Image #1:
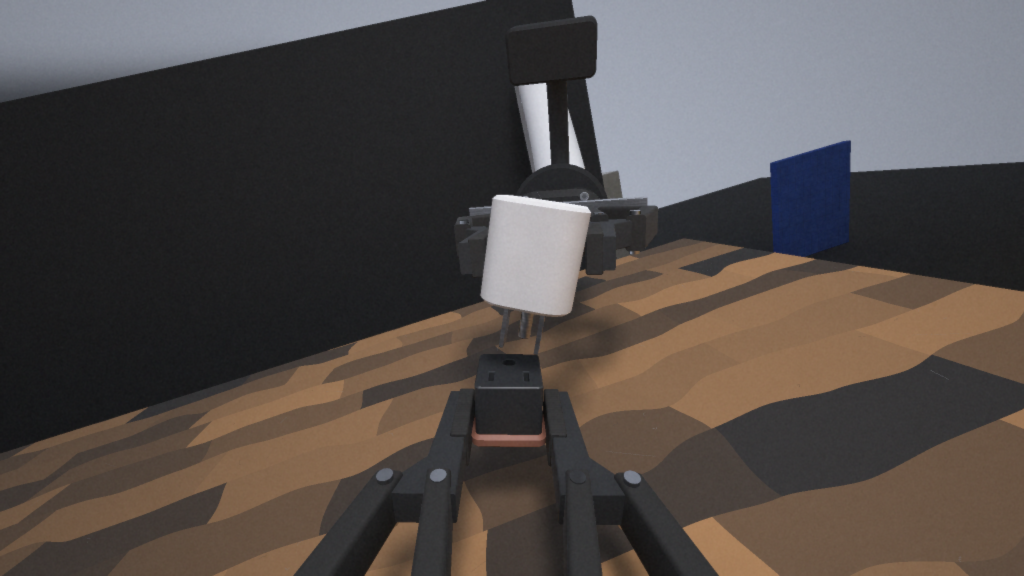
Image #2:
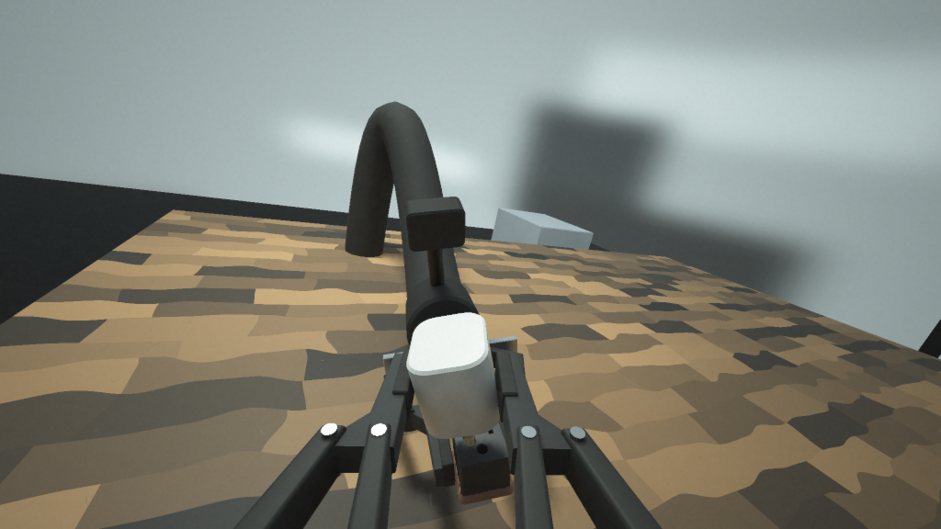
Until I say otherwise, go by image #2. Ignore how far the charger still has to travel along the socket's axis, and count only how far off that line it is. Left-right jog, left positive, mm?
-4.0 mm

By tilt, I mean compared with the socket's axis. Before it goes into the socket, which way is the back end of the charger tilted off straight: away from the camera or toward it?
The back end is tilted 2° toward the camera.

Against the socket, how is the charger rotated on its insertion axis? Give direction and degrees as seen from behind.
Clockwise 10°

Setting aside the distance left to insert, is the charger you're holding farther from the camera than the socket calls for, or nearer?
Nearer

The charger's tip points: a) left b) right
b

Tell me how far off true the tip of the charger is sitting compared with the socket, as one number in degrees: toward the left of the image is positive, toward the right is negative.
-8°
